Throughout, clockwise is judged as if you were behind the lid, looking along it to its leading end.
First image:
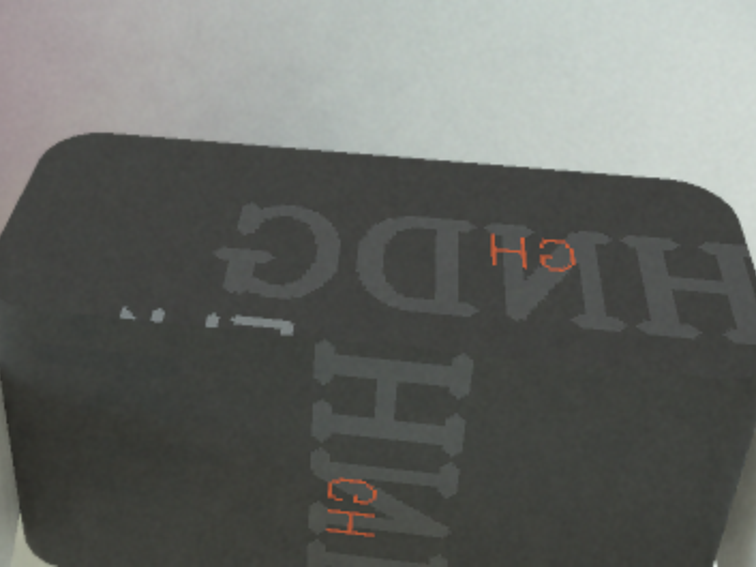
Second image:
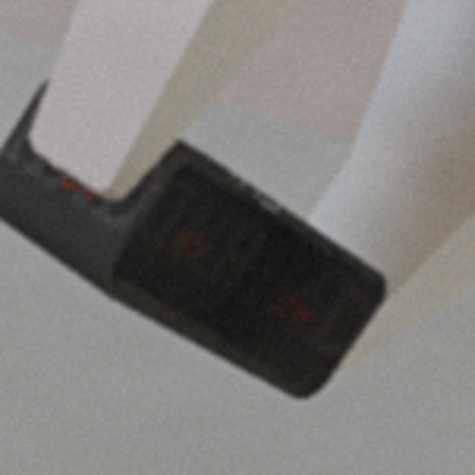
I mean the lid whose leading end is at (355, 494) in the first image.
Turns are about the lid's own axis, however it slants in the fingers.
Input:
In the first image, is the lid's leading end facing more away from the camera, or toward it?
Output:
Away

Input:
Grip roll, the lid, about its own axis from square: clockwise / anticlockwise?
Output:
Clockwise
